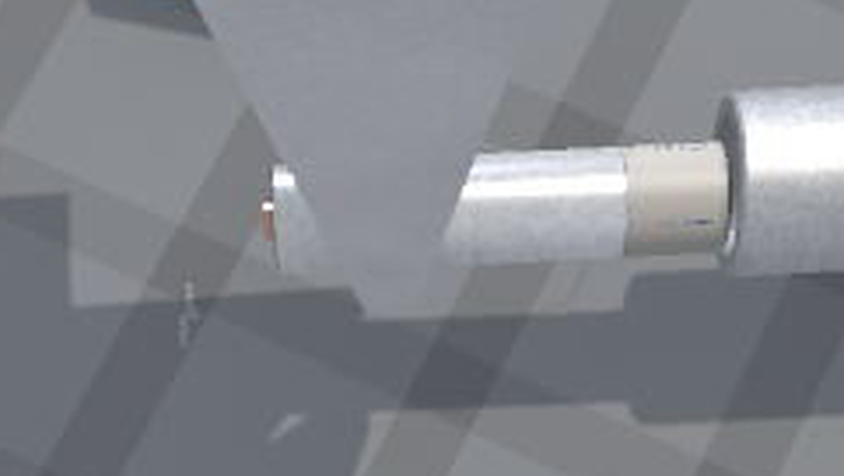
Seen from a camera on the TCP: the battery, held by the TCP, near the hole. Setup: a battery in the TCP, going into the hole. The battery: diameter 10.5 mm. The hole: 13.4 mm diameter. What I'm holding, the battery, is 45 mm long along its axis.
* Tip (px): (723, 197)
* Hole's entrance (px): (725, 185)
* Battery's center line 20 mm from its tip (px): (519, 207)
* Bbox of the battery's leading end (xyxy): [714, 144, 732, 250]
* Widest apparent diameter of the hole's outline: 141 px
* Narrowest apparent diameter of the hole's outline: 26 px
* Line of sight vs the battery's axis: 80°
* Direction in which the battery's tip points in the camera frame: [1.00, -0.04, -0.03]
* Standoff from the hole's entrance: 0.2 mm
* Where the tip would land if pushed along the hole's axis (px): (725, 197)
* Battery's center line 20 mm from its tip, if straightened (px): (519, 209)
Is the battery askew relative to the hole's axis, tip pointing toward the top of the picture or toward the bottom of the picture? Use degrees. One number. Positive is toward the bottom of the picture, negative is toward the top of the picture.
0
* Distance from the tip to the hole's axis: 1.1 mm
